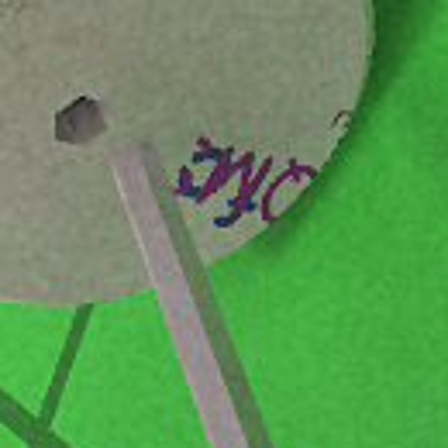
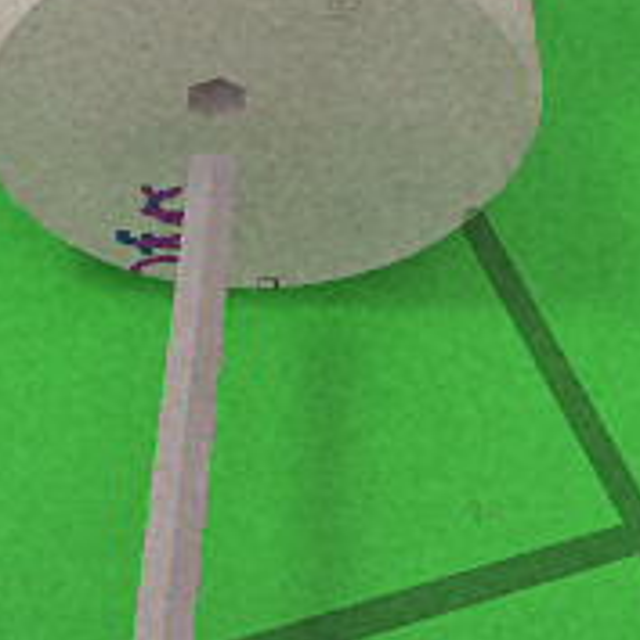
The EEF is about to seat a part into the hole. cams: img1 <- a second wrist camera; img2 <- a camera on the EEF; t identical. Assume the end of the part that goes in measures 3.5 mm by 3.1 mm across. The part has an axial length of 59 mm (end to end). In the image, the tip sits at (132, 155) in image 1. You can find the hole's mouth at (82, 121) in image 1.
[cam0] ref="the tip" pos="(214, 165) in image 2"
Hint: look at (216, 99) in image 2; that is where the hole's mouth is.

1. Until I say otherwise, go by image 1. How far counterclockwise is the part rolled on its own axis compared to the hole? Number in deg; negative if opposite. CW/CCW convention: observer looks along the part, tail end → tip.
4

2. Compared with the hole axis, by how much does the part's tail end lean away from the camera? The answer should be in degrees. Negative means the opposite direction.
0

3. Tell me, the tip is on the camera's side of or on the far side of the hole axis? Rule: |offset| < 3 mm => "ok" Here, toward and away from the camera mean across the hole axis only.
ok

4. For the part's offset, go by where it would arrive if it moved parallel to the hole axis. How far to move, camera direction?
2.1 mm toward the camera.

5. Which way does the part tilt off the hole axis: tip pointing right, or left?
Right

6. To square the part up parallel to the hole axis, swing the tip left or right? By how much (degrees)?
Left, 6°

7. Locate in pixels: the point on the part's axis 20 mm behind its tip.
(209, 361)

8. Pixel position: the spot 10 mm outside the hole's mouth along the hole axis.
(129, 207)

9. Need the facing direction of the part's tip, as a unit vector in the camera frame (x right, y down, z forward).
[-0.36, -0.56, 0.75]

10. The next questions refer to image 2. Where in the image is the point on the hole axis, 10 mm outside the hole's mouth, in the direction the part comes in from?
(217, 222)

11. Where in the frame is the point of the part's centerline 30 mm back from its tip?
(170, 569)

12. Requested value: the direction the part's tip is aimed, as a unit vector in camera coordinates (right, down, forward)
[0.07, -0.70, 0.71]

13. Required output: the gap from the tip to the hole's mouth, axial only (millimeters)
3.1 mm

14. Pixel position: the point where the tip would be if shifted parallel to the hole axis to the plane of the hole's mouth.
(214, 128)

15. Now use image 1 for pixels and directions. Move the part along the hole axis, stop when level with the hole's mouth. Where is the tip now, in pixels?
(118, 129)
